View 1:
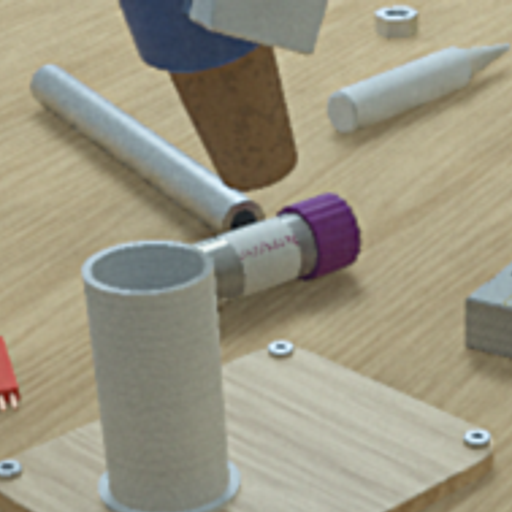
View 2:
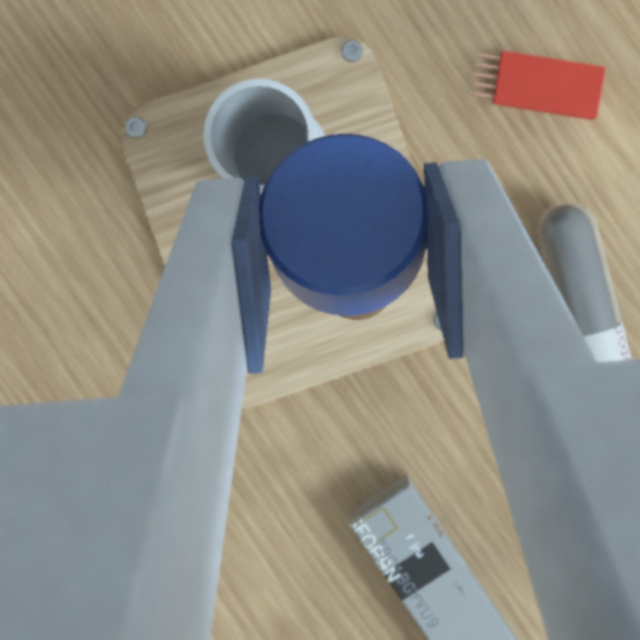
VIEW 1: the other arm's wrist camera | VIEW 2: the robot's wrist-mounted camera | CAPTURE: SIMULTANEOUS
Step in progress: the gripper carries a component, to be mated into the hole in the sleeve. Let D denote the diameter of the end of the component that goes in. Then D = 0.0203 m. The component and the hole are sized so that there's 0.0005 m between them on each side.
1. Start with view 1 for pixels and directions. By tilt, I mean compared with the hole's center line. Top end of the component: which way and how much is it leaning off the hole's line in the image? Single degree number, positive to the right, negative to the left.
-15°
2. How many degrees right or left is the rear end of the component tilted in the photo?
15° left.
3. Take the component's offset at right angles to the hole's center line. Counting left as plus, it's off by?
-22.5 mm
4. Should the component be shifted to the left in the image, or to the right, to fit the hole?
It should be shifted to the left.
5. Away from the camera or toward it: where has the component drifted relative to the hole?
Away from it
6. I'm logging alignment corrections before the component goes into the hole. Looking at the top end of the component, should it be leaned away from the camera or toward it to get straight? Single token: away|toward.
away
